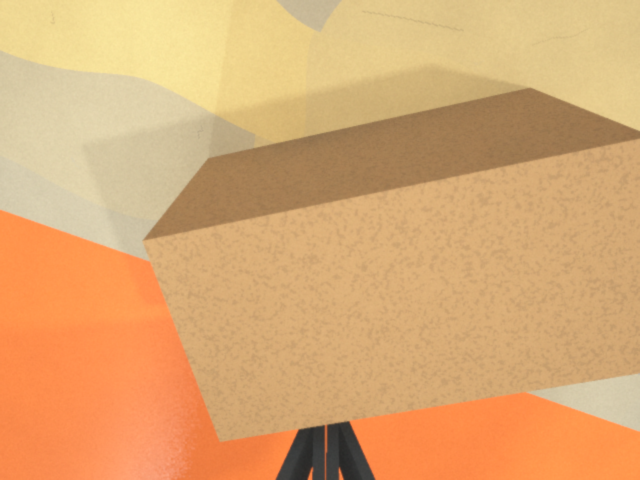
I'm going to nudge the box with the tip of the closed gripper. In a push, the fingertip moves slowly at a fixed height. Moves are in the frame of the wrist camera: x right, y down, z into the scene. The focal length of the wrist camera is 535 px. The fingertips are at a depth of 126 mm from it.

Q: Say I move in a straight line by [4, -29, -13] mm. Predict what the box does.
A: It slides, and turns clockwise by about 20° (seen from above).

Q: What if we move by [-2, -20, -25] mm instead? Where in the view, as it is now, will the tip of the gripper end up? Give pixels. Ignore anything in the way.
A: [318, 373]

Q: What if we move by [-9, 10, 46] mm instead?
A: [296, 412]
